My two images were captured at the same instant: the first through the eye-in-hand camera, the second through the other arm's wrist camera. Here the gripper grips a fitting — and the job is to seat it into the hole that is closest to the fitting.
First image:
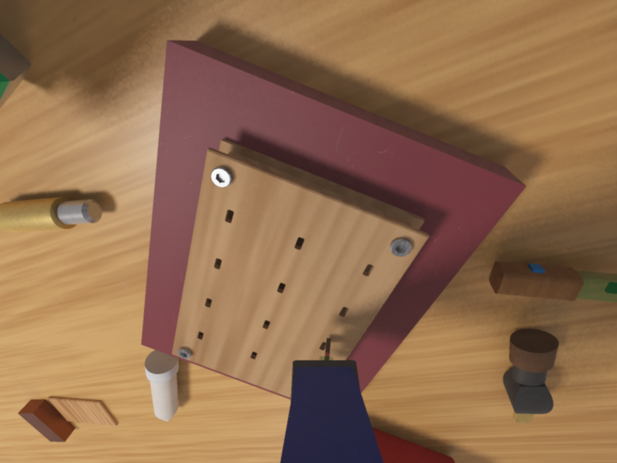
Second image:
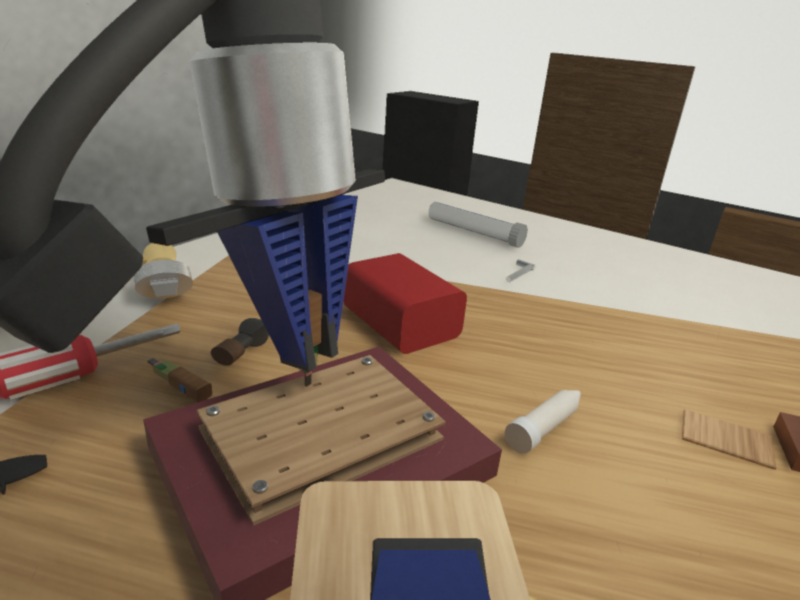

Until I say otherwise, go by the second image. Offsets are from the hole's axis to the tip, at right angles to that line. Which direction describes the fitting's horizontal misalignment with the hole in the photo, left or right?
Left

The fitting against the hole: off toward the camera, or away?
toward the camera

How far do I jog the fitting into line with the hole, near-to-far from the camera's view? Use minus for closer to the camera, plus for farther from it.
+1.8 mm

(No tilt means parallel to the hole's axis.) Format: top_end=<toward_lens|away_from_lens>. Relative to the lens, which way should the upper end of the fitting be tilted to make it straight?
top_end=toward_lens

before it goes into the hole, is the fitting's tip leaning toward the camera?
yes

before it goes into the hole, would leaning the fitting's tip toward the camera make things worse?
yes

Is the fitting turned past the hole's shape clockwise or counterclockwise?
counterclockwise

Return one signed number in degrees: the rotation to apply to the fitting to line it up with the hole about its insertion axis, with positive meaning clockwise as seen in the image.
19
